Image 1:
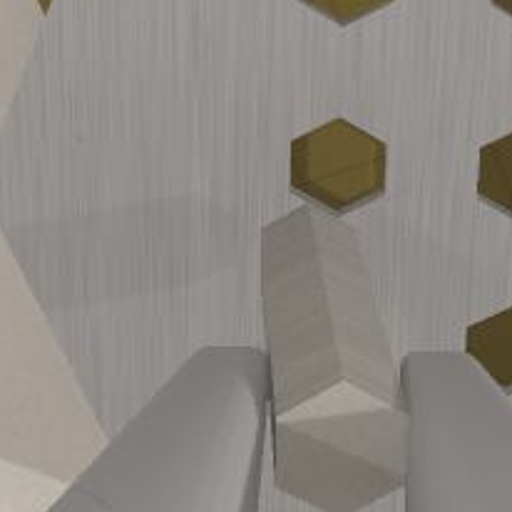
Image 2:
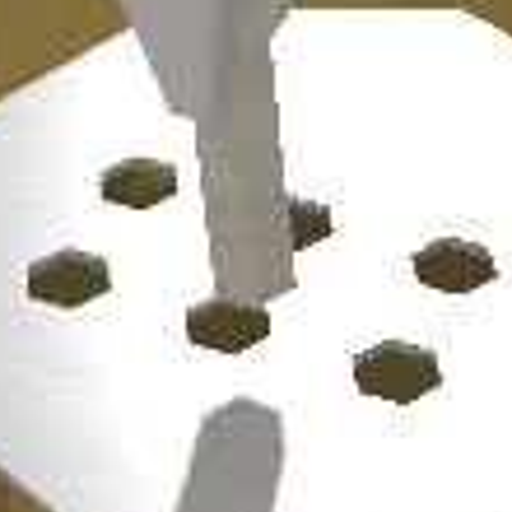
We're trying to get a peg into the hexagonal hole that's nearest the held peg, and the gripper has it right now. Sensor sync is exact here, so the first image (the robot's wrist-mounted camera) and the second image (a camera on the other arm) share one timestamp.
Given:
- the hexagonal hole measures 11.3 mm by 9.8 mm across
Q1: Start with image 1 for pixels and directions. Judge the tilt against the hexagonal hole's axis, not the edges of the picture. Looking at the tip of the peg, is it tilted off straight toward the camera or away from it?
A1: Away
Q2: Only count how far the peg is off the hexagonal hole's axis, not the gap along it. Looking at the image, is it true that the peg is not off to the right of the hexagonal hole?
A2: Yes
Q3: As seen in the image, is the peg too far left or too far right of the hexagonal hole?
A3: Too far left
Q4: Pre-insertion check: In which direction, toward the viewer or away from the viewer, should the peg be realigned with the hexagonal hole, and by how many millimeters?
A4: Toward the viewer, 5 mm
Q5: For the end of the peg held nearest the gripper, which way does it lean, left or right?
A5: right
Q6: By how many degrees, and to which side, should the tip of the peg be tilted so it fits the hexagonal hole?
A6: 5° to the right
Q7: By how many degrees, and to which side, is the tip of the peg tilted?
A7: 5° to the left
